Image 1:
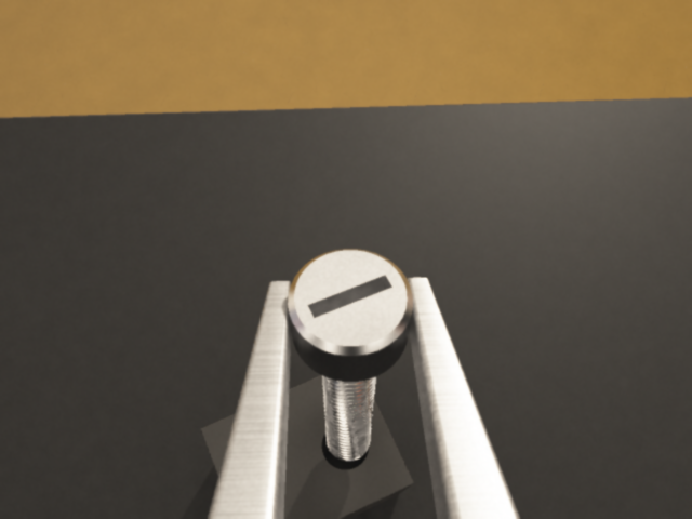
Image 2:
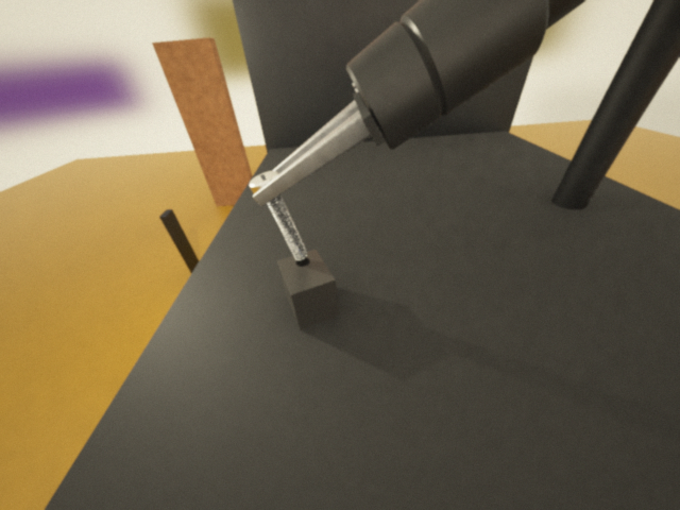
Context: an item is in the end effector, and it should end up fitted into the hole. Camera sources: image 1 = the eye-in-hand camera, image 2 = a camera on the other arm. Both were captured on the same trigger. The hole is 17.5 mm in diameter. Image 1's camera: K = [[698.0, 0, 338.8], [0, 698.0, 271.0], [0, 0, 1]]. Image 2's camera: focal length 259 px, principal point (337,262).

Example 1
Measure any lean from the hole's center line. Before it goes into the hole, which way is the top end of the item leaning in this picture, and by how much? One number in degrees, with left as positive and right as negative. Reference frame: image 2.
12°
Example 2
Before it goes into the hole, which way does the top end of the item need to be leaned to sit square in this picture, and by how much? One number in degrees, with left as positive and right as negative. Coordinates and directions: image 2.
-12°
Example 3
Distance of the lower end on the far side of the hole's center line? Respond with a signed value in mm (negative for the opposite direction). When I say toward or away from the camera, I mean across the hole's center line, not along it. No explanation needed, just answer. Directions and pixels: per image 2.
1.1
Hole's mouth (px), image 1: (345,445)
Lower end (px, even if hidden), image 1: (348,440)
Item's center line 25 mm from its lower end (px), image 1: (348,413)
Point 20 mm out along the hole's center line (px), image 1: (346,437)
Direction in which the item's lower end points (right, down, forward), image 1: [0.01, 0.55, 0.83]
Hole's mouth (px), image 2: (303,261)
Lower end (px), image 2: (301,256)
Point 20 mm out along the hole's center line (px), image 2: (300,248)
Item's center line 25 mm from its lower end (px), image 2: (293,239)
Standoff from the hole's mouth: 8.0 mm
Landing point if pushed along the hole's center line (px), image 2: (302,261)
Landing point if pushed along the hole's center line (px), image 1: (347,443)
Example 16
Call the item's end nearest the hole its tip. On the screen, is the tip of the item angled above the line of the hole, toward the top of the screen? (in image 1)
No
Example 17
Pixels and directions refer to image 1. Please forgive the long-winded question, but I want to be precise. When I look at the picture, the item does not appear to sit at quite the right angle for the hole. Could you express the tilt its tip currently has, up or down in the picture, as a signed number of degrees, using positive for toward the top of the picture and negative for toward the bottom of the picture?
-12°
